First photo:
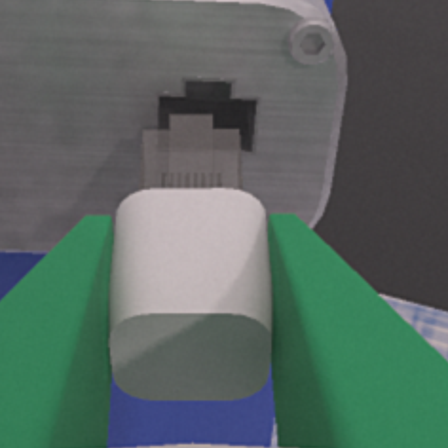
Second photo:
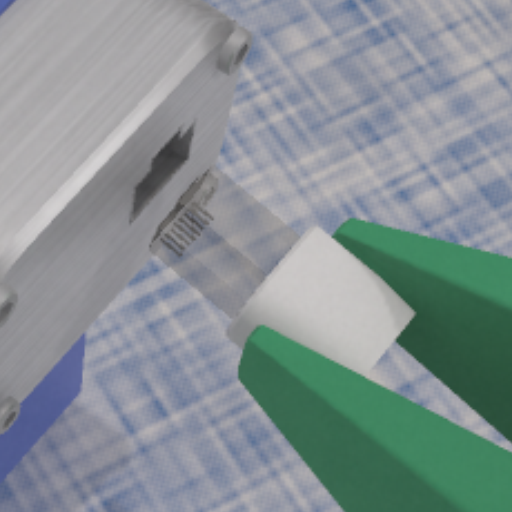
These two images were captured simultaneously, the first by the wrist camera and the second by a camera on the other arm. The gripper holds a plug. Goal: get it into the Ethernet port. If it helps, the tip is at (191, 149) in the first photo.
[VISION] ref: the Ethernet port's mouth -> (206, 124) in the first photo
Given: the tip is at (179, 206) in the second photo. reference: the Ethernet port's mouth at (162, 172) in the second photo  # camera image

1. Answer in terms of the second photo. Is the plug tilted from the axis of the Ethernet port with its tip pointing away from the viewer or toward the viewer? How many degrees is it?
8° toward

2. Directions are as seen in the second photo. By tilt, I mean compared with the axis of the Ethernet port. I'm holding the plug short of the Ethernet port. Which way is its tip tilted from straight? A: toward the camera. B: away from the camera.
A

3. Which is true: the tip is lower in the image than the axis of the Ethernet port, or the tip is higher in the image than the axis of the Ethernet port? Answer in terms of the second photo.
Lower

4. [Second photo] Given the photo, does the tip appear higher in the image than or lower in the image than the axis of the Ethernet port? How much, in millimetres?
2.3 mm lower

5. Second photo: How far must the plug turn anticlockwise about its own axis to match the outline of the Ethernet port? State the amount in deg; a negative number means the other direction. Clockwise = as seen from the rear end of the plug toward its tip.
-3

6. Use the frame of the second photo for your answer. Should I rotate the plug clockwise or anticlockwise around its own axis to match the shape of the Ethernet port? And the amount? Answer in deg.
3° clockwise
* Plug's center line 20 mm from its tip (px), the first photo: (190, 266)
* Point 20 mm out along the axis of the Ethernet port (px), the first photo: (210, 207)
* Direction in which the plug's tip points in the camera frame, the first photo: [0.01, -0.67, 0.74]
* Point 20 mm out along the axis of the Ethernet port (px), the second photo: (287, 255)
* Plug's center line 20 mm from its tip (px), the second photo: (296, 304)
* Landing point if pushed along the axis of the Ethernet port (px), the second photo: (152, 188)
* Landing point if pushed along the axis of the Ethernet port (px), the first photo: (191, 133)
